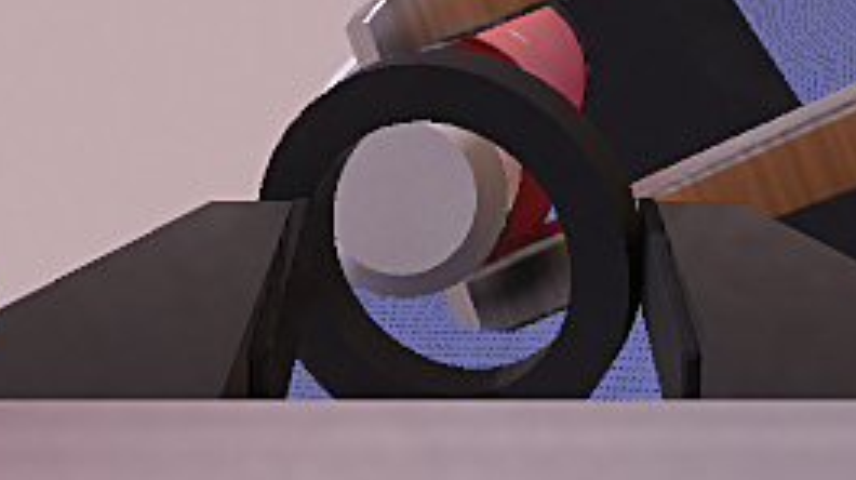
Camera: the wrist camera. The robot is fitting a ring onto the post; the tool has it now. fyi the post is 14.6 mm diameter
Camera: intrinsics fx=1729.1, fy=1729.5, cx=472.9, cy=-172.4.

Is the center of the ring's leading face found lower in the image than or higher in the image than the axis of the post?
Lower
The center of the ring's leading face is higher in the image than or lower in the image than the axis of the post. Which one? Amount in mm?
Lower, 1 mm
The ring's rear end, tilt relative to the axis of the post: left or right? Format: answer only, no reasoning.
Left
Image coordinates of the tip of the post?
(399,196)
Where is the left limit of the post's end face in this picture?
(323,195)
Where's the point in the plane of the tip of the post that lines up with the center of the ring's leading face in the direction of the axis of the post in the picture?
(468,218)
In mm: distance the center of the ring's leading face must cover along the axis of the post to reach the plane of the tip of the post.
Hard to tell from nearly end-on: probably 0 to 10 mm. A look from the side would help.
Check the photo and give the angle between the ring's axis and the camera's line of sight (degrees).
29°
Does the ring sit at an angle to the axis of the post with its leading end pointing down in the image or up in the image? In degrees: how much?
Up, 10°
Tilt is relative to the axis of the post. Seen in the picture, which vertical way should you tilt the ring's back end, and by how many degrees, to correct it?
Up, 10°
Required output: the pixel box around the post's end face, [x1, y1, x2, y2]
[323, 119, 476, 274]
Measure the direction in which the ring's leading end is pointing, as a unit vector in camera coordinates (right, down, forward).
[0.34, -0.13, 0.93]
